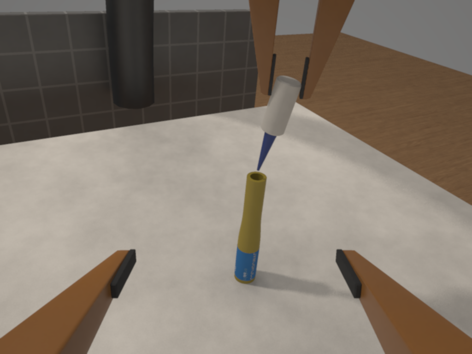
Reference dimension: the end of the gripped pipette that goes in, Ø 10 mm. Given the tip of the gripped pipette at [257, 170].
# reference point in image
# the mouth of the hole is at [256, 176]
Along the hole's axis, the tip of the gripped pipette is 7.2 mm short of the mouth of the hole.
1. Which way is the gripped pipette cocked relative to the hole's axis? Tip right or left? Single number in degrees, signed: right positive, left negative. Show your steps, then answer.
Tip at [257, 170]
50 mm back along its center line: [278, 111]
If it were straight, that would be at [265, 109]
The difference has a component of 13.3 px right
At about 1.42 px/mm, that's 13.3 / 1.42 = 9.4 mm
Its top leans asin(9.4 / 50) = 11° that way, so its tip points left
Answer: -11

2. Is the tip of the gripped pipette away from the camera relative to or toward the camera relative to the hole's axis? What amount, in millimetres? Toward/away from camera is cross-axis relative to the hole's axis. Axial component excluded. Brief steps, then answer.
Tip at [257, 170], hole at [256, 176]
Gap along the axis ≈ 7.2 mm
Pushed straight in, it lands at [257, 178]
Its miss has a component of 1.3 px toward the camera
Scale that way ≈ 0.67 px/mm
Offset = 1.3 / 0.67 = 1.9 mm
Answer: toward, 1.9 mm

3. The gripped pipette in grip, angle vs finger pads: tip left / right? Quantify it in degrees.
left, 11°
